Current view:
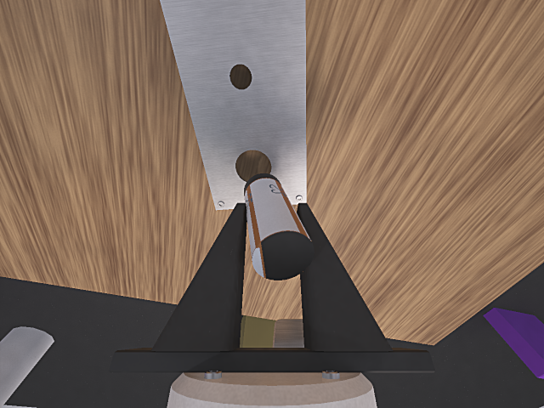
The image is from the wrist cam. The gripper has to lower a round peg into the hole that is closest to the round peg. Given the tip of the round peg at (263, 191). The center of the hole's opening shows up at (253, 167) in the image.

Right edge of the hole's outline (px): (271, 170)
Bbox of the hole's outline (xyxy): [235, 149, 271, 183]
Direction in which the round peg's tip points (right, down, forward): [-0.17, -0.46, 0.87]
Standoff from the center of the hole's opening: 19.0 mm
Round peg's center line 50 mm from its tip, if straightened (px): (259, 245)
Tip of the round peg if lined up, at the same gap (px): (251, 179)
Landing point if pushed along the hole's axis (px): (264, 178)
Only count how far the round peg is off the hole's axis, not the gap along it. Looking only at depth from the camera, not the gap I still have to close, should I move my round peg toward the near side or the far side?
Toward the near side.
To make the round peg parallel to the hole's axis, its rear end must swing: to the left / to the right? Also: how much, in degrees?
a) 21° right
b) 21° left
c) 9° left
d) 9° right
c
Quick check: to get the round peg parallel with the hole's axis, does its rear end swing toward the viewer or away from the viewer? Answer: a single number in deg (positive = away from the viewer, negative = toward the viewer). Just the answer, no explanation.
5
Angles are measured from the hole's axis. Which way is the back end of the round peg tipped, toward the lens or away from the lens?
Toward the lens
